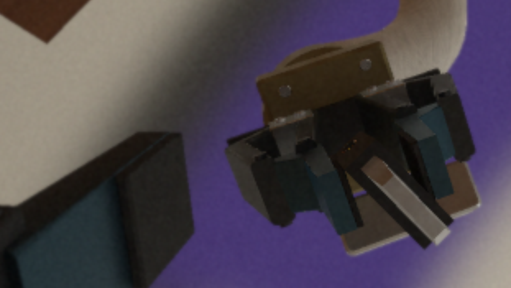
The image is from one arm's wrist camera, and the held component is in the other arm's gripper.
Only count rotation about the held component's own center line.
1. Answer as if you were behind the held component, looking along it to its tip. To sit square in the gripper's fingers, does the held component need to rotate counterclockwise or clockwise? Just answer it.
counterclockwise
